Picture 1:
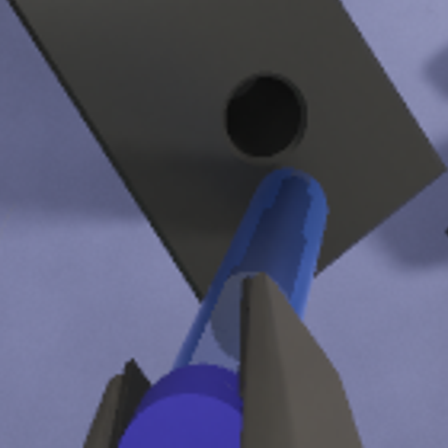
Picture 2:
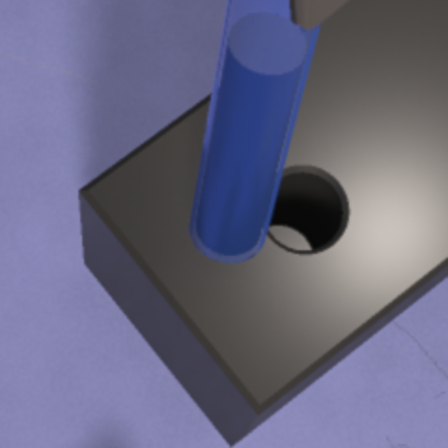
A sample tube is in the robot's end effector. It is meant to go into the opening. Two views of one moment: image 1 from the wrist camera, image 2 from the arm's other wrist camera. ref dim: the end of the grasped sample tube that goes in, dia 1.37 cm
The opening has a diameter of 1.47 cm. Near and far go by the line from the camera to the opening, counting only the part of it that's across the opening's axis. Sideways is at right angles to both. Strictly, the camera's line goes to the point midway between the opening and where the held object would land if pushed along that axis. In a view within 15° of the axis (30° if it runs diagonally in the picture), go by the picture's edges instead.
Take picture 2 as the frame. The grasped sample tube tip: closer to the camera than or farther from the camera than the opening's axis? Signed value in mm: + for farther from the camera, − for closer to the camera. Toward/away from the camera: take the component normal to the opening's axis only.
-11
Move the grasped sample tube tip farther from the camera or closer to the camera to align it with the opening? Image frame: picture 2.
farther
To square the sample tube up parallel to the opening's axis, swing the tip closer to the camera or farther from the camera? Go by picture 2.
farther
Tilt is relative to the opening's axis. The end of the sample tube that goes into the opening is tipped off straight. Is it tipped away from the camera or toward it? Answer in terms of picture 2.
toward
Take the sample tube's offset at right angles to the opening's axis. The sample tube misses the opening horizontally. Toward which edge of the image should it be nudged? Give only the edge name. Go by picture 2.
right
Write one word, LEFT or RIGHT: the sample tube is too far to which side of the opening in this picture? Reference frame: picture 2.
LEFT
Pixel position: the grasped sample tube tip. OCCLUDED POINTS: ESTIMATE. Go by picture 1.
(290, 206)
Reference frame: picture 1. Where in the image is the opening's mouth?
(264, 118)
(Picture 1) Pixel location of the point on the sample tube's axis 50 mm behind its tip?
(252, 314)
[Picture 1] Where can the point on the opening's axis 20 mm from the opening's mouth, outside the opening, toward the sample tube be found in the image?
(287, 153)
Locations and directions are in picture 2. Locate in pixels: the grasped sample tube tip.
(227, 233)
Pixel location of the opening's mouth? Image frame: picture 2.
(304, 209)
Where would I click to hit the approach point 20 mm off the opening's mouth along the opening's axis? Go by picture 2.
(319, 179)
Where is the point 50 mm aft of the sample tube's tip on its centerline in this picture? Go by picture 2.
(266, 47)
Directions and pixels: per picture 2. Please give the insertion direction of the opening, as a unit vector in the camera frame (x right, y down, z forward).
[-0.14, 0.11, 0.98]
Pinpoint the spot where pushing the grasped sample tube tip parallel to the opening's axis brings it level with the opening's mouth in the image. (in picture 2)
(225, 237)
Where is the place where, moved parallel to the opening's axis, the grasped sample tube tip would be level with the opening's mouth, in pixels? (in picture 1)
(286, 199)
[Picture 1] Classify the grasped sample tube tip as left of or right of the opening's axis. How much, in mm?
right, 4 mm
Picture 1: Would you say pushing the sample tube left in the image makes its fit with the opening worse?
No
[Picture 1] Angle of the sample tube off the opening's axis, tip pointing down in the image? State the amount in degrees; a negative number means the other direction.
4
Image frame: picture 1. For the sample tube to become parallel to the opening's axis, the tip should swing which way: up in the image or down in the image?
up
